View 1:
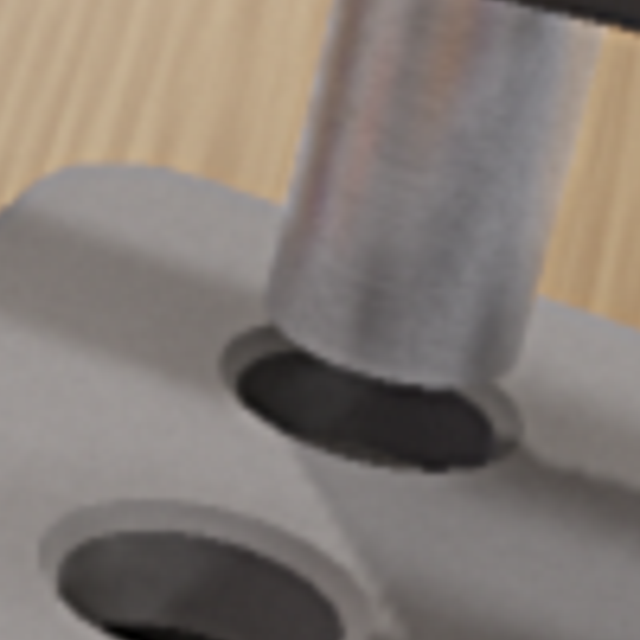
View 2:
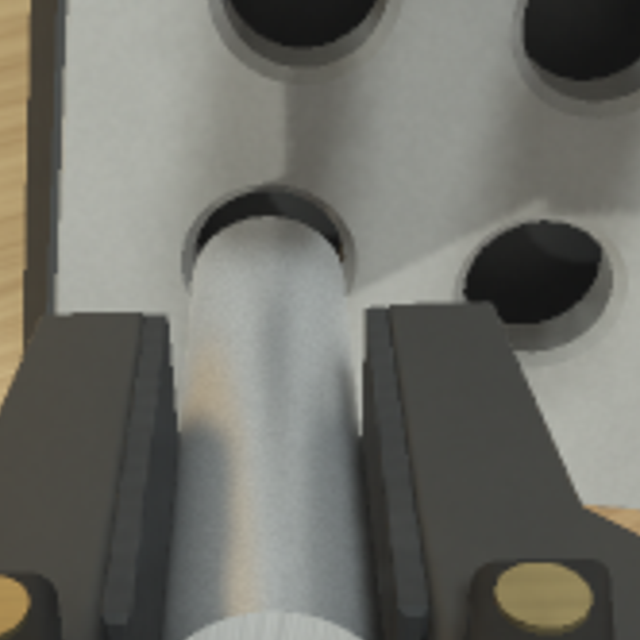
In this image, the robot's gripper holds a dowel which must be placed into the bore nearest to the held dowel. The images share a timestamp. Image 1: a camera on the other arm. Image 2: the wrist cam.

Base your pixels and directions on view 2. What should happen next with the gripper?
It's lined up and straight, so slide it straight in.
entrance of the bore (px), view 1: [371, 394]
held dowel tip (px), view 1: [392, 322]
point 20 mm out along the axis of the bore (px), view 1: [461, 47]
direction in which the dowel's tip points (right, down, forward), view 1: [-0.19, 0.89, 0.42]
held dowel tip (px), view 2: [268, 285]
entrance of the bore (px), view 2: [268, 265]
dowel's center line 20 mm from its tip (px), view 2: [269, 409]
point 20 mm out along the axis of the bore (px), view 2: [268, 379]
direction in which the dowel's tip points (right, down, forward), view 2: [-0.01, -0.55, 0.84]
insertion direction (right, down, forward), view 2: [0.00, -0.54, 0.84]
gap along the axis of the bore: 4.3 mm
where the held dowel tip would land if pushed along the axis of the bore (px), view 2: [268, 263]
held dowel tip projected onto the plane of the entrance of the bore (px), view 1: [374, 394]
